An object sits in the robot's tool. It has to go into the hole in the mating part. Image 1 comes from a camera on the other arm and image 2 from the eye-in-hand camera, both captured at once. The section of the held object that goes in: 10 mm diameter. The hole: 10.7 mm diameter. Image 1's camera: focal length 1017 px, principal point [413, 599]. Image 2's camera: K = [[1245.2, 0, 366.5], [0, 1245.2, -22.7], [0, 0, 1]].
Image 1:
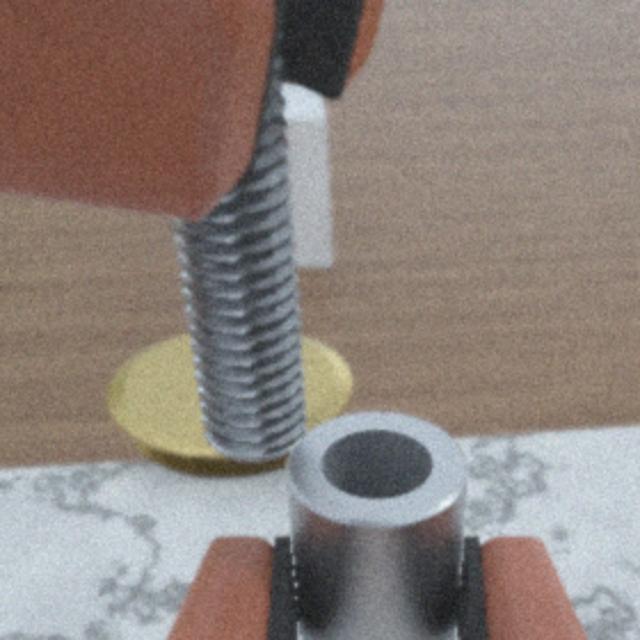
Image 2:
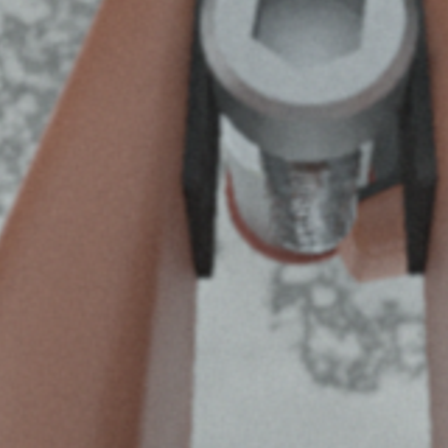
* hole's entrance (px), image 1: [377, 463]
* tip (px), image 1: [256, 432]
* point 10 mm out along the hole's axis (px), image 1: [376, 373]
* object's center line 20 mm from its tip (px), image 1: [234, 233]
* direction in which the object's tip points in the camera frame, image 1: [-0.02, 0.70, 0.72]
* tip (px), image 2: [310, 209]
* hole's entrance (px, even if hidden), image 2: [297, 110]
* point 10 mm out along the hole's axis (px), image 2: [297, 79]
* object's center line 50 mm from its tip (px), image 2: [309, 23]
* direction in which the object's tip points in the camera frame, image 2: [-0.04, 0.44, 0.90]
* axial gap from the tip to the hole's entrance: 2 mm
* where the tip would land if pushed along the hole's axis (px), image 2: [310, 213]
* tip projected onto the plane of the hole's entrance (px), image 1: [258, 445]
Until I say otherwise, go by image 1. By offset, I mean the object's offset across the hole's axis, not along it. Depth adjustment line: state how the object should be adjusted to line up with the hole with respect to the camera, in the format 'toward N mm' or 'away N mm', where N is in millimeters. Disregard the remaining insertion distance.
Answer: toward 4 mm
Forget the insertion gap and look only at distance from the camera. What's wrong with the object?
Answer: Too far from the camera.
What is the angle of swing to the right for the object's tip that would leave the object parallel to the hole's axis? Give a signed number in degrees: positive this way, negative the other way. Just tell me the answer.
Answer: 0
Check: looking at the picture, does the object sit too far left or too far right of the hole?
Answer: Too far left
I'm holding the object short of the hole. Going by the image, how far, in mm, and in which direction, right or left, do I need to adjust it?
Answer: 11 mm, right
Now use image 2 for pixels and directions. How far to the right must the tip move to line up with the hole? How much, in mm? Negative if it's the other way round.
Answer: -1
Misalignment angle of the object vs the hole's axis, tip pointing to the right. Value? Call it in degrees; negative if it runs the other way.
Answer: 0
